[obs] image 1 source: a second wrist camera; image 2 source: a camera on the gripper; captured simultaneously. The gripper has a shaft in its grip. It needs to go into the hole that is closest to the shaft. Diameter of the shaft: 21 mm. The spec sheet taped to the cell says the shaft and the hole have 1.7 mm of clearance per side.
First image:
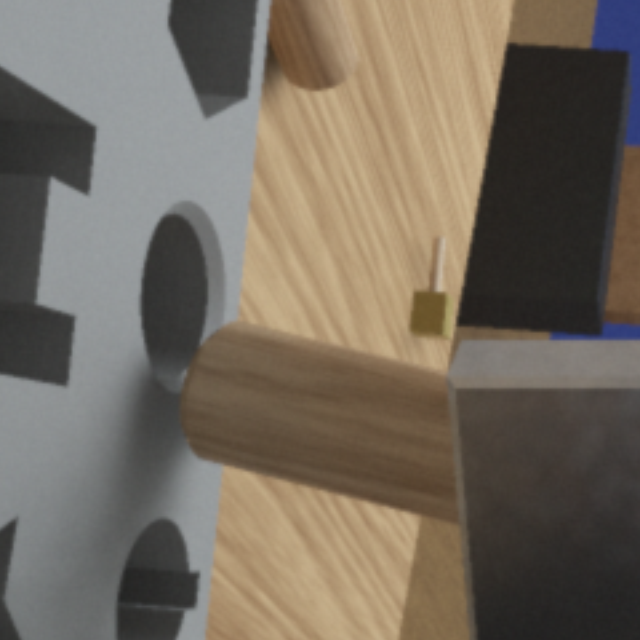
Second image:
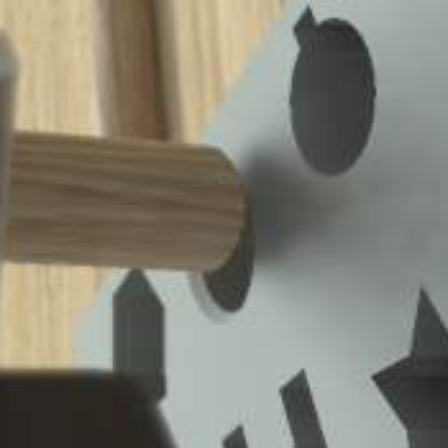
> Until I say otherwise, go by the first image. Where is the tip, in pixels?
(211, 387)

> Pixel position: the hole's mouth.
(186, 297)

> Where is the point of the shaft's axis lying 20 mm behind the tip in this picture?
(339, 419)

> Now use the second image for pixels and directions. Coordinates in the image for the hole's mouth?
(216, 242)

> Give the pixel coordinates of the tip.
(214, 209)

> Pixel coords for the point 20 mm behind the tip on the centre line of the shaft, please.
(105, 202)

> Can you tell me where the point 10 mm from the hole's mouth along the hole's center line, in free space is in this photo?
(161, 241)

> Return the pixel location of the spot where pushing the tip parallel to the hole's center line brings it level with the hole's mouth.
(246, 209)

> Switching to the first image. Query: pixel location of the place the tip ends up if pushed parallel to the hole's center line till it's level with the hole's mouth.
(174, 384)

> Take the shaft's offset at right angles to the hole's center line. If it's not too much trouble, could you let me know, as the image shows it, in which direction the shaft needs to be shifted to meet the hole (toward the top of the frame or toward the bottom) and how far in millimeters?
Toward the top of the frame, 12.9 mm

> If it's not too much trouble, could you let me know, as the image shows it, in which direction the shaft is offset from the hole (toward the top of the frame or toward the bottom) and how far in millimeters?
Toward the bottom of the frame, 12.9 mm

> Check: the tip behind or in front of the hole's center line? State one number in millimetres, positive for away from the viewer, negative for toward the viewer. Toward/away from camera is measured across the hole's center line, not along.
-2.3

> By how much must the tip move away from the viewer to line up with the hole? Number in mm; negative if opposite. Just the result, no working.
2.3

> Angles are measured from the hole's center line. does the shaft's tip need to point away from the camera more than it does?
no

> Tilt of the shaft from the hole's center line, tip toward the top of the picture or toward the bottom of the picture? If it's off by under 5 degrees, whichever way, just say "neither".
up

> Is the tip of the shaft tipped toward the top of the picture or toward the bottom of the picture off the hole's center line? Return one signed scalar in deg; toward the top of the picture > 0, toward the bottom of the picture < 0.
9

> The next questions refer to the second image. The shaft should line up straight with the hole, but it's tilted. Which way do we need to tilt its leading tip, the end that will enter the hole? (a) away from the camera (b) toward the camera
b
